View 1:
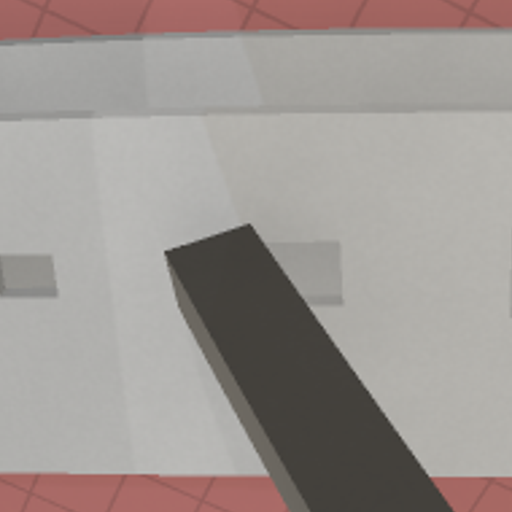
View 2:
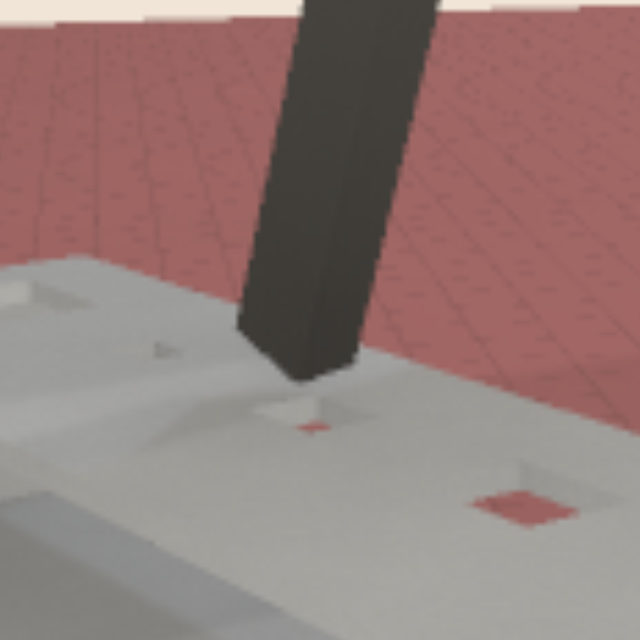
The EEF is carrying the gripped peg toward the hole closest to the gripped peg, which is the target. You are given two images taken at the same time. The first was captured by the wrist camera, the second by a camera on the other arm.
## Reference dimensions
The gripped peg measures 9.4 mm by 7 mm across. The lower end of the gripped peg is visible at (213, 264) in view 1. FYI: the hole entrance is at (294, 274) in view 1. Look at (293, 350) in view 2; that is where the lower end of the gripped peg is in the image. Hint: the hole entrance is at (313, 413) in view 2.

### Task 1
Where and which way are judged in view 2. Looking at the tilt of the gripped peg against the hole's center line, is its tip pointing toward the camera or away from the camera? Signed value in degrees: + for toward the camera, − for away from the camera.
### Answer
-22

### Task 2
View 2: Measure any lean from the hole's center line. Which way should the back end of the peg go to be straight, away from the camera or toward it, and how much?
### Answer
Away from the camera, 22 degrees.
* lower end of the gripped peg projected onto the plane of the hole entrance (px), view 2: (294, 390)

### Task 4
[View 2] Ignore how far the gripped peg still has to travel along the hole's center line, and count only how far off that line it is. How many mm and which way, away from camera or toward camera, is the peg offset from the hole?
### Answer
8.4 mm away from the camera.
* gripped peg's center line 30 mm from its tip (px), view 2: (354, 75)
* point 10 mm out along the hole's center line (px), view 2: (311, 304)
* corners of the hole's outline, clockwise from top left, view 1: (245, 242), (340, 241), (343, 305), (250, 306)
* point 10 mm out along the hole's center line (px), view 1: (283, 319)
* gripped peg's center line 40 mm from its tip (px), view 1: (345, 478)

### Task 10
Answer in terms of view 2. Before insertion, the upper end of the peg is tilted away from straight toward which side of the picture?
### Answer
Right

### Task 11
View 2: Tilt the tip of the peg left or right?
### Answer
Right

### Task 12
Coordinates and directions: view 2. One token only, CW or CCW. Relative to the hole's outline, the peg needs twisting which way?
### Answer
CW
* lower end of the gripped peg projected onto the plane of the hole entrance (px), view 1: (218, 248)
